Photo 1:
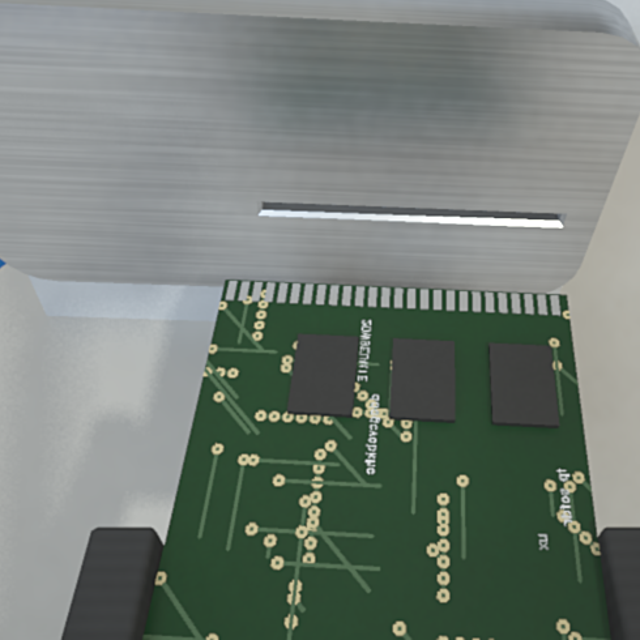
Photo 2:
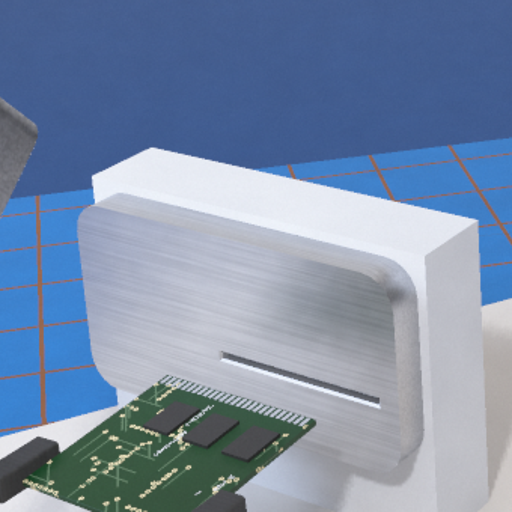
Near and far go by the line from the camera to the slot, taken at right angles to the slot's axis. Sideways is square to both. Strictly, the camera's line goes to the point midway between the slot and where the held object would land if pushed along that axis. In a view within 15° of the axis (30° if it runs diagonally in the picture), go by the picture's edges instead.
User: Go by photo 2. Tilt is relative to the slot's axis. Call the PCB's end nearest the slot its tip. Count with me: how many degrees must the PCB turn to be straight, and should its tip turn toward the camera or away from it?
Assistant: 6 degrees, away from the camera.

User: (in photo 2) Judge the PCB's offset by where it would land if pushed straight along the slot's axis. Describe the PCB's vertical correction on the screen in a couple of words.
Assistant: Move it down

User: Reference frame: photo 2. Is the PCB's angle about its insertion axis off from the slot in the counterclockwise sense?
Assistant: Yes.

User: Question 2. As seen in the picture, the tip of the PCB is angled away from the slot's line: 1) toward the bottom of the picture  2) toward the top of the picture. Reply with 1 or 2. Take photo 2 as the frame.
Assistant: 2

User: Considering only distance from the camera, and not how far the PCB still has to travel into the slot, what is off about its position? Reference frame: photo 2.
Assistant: It is too far from the camera

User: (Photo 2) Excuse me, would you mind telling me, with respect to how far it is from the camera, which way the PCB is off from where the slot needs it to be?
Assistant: Too far from the camera

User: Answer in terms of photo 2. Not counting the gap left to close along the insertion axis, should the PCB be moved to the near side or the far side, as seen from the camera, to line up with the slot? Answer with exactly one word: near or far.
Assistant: near
